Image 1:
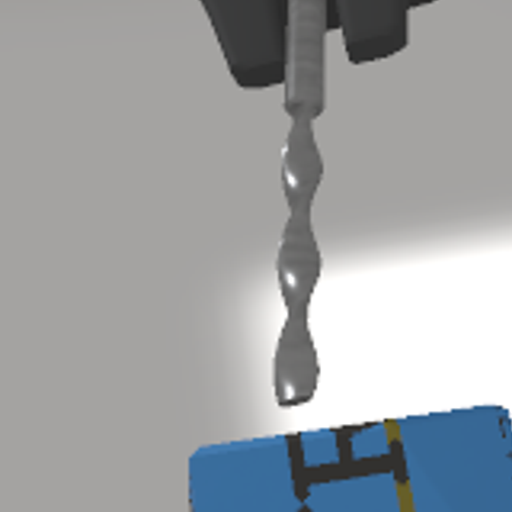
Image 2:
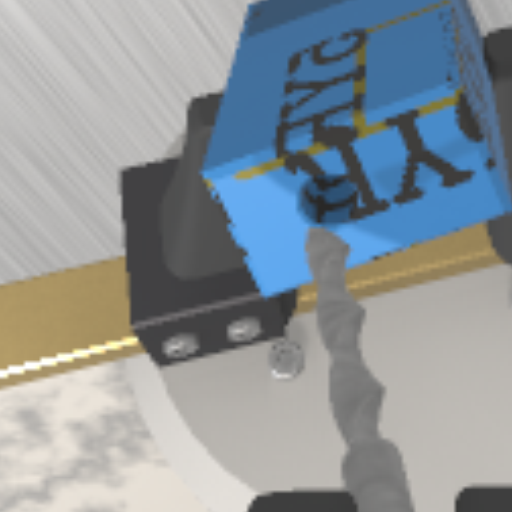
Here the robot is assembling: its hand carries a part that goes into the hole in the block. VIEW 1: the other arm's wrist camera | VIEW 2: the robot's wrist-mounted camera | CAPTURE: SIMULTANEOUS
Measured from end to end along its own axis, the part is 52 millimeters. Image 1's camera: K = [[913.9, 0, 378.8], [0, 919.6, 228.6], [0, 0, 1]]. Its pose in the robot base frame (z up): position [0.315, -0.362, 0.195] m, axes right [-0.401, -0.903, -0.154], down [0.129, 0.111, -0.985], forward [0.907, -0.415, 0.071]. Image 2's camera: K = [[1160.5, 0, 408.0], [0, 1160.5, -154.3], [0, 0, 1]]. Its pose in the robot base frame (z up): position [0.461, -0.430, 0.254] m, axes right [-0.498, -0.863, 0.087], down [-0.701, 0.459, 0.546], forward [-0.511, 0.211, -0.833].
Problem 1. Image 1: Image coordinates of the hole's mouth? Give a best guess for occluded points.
(307, 446)
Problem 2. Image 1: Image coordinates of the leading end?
(295, 401)
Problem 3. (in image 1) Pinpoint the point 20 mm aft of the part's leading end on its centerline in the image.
(301, 190)
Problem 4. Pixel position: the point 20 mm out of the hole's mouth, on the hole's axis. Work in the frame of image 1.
(274, 226)
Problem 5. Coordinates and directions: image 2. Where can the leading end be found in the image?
(326, 239)
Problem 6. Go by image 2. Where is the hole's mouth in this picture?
(329, 202)
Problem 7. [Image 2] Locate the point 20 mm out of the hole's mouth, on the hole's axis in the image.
(316, 355)
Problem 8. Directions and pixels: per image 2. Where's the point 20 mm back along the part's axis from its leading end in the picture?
(354, 377)
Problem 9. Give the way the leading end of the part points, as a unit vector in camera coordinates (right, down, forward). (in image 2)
[-0.17, -0.16, 0.97]
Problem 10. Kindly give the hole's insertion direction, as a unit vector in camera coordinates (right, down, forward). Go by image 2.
[-0.02, -0.27, 0.96]
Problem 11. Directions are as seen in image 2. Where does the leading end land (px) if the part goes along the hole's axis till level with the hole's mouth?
(328, 216)
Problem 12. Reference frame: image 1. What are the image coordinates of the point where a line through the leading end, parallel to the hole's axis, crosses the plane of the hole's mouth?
(301, 444)
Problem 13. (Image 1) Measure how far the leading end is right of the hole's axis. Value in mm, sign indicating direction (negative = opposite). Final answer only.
-0.5
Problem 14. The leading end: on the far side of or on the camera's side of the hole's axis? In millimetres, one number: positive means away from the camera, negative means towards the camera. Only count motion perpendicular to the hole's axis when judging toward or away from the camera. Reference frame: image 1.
-1.4
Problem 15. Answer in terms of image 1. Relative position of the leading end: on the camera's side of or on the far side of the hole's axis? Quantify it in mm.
1.4 mm to the camera's side
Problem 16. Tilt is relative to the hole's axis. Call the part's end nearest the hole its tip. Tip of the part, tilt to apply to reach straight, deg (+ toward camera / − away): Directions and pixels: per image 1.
-4°
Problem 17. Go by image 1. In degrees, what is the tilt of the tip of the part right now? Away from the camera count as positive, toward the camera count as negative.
-4°
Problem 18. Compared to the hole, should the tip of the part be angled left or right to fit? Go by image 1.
Right.
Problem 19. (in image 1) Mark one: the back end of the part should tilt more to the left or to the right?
left
